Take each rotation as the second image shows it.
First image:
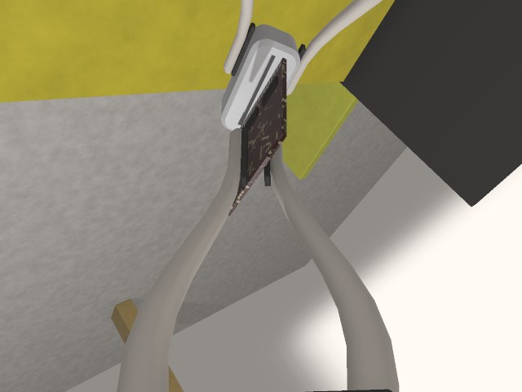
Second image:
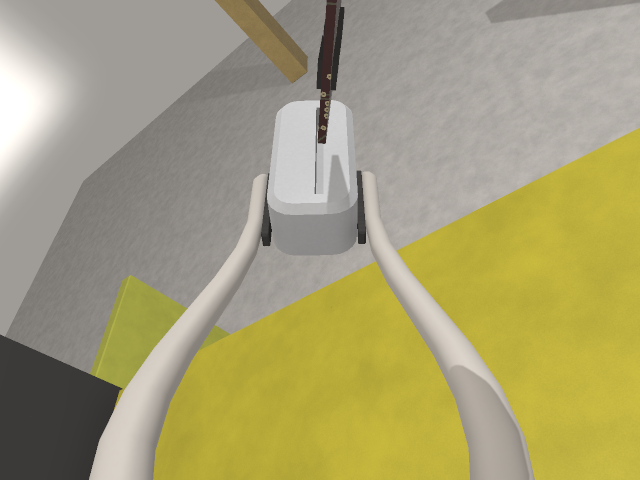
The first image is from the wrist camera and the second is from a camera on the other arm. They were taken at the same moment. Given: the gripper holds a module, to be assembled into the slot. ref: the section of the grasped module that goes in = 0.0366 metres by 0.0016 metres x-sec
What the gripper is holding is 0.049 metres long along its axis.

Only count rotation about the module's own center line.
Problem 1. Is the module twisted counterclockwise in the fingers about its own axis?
no
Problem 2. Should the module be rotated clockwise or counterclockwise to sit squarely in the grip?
counterclockwise
